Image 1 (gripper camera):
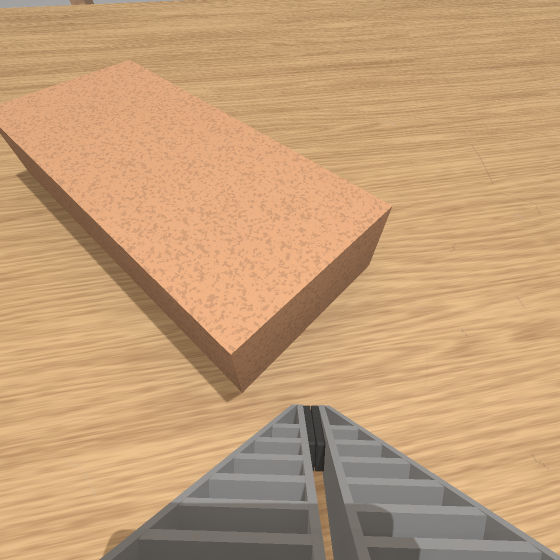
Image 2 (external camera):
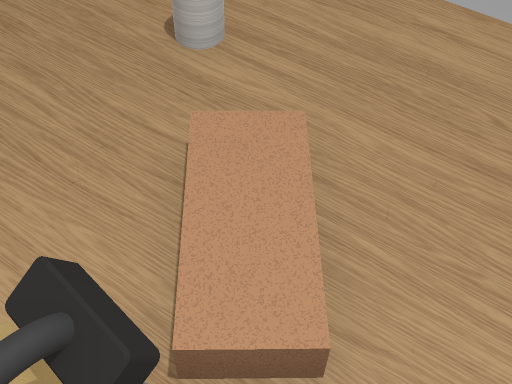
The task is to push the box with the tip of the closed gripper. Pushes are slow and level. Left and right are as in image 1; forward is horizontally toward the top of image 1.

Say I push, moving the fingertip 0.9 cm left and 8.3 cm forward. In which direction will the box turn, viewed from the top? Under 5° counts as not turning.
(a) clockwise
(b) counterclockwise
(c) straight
b
